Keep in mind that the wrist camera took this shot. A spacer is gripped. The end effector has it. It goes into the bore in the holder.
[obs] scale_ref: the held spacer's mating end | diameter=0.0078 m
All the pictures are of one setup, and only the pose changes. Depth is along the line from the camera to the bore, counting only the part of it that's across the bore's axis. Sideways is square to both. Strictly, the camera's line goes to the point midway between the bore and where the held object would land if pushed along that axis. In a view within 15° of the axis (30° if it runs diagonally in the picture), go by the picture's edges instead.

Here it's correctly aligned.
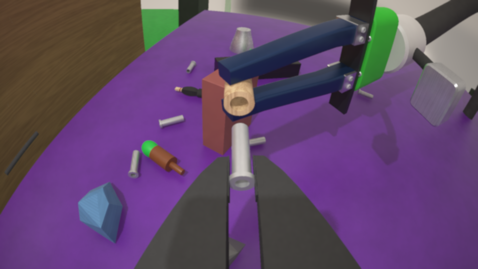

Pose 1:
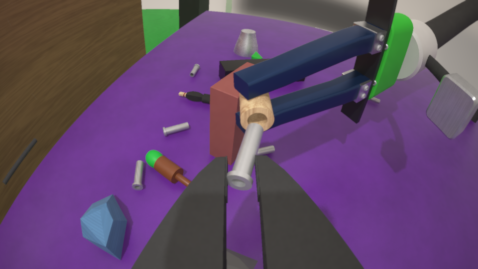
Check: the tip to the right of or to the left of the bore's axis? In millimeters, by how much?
left, 1.5 mm
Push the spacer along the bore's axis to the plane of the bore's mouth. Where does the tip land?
[254, 120]

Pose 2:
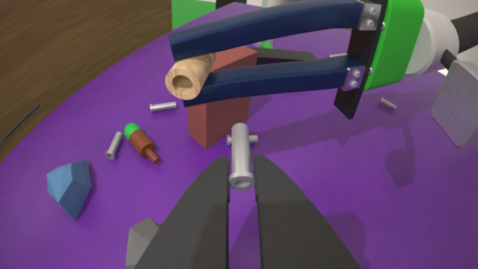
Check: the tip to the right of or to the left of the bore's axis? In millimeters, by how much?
right, 31.0 mm
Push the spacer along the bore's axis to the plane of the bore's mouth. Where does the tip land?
[240, 126]

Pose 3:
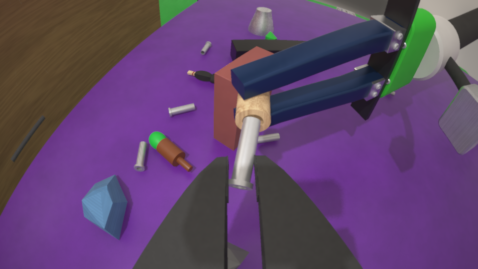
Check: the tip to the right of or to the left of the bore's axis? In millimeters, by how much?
left, 0.3 mm
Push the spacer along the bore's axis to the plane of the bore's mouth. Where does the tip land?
[252, 116]

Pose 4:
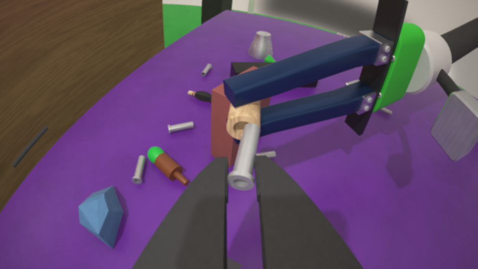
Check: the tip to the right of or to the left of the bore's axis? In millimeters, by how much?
right, 4.2 mm
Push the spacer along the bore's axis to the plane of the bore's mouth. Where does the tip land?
[252, 124]

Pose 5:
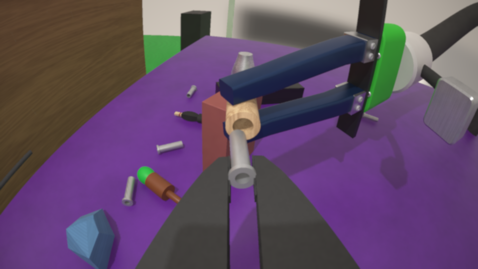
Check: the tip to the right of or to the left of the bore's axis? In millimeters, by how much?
left, 2.7 mm
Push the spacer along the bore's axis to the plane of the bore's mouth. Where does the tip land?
[237, 135]

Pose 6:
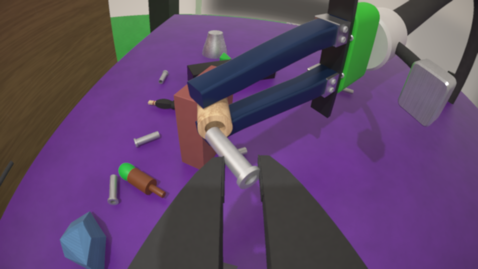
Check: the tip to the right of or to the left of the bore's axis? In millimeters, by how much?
left, 1.4 mm
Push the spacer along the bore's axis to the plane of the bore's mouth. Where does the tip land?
[212, 128]

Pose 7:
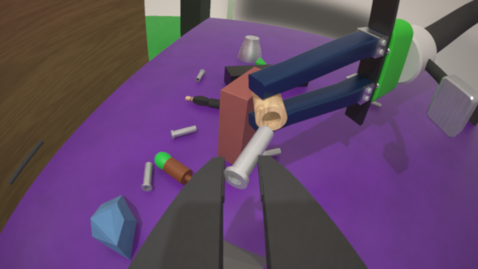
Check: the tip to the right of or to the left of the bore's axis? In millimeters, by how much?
left, 3.8 mm
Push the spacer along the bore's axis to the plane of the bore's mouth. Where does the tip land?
[263, 115]
